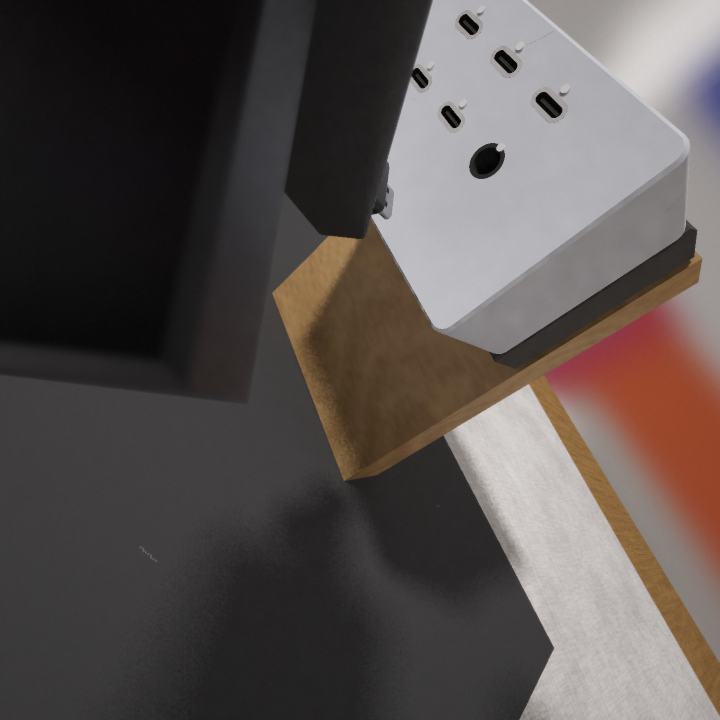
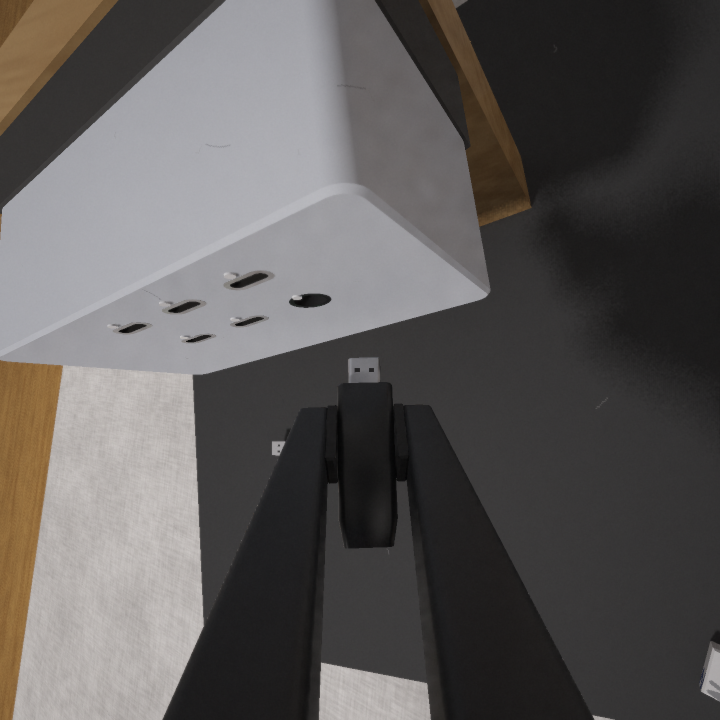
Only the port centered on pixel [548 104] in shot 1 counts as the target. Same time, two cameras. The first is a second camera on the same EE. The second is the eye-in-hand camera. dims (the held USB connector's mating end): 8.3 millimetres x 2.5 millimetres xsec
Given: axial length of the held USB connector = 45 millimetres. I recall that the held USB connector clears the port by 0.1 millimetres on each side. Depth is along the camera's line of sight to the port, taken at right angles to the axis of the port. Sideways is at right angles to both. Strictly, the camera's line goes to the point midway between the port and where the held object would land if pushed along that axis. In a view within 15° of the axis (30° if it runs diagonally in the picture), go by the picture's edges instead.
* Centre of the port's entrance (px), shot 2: [248, 280]
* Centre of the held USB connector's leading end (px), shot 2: [364, 358]
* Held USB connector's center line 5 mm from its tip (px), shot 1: [379, 194]
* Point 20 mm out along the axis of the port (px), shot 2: [255, 391]
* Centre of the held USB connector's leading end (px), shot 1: [389, 205]
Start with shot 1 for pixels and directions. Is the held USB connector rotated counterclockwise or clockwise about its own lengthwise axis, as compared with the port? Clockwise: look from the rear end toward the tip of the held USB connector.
Clockwise
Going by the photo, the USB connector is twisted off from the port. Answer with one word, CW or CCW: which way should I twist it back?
CCW
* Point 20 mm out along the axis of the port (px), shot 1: [523, 40]
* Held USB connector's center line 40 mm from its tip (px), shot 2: [368, 523]
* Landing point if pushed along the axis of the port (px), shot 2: [359, 322]
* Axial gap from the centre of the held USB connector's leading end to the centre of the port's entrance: 9.7 mm
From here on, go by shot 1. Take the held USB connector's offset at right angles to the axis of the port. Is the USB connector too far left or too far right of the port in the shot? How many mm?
Left, 40.7 mm
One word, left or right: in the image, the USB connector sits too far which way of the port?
left
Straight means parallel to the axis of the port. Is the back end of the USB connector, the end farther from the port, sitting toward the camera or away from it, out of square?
Away from it
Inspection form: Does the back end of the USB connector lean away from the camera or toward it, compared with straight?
The back end leans 2° away from the camera.
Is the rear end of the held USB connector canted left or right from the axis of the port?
Right
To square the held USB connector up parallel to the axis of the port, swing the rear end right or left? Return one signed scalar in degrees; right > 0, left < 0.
-6
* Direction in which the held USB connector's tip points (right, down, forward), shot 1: [0.53, 0.22, 0.82]
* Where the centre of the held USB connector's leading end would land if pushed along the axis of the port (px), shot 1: [408, 220]
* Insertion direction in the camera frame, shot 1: [0.58, 0.13, 0.80]
